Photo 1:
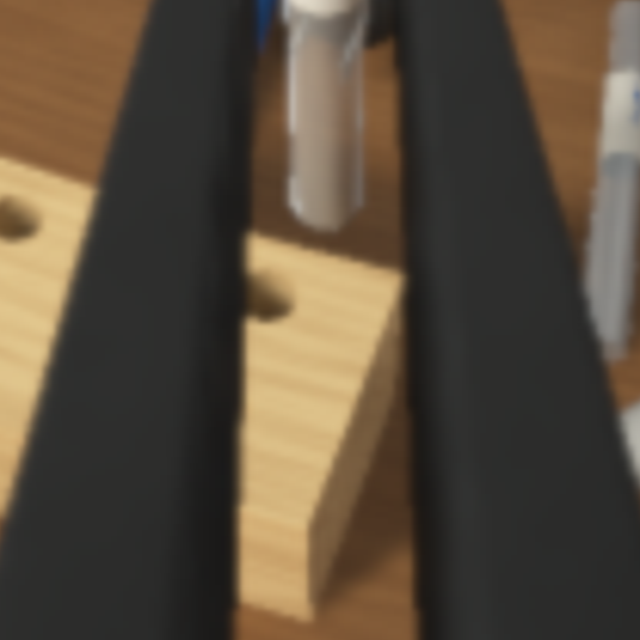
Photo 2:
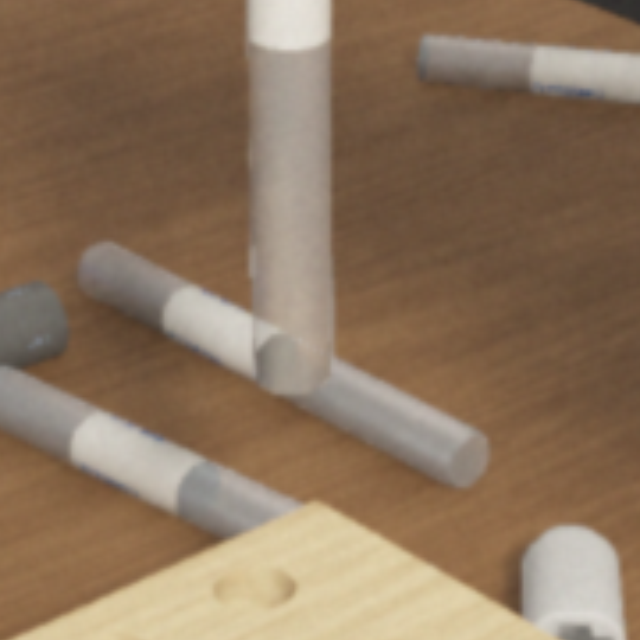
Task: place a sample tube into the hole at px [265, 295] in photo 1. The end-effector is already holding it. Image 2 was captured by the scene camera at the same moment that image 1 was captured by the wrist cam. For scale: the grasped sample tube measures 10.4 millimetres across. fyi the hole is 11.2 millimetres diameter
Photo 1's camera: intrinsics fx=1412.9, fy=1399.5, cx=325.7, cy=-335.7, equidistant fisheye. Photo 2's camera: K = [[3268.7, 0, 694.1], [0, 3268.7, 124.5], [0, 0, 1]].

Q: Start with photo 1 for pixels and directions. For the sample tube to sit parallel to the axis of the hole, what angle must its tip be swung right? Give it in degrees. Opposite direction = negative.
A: 0
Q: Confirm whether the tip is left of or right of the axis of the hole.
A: right
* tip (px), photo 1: (326, 205)
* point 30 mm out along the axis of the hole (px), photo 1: (260, 193)
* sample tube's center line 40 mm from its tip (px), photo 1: (326, 35)
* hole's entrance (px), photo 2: (254, 588)
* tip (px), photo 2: (292, 378)
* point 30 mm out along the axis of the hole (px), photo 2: (251, 390)
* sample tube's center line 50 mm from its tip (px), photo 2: (289, 29)
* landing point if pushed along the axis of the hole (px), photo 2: (294, 552)
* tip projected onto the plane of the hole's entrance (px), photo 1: (326, 295)
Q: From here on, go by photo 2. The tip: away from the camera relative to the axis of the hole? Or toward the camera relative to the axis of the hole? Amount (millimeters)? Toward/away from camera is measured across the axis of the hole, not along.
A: away, 8.7 mm
